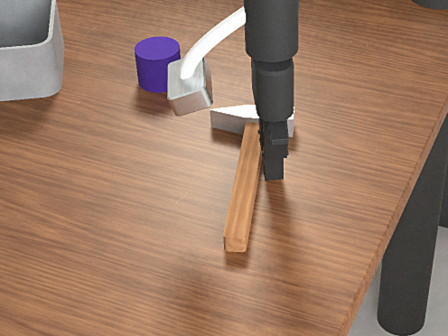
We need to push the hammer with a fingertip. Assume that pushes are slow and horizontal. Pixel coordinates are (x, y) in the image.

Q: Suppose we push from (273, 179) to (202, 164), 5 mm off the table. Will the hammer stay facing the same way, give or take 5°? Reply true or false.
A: false
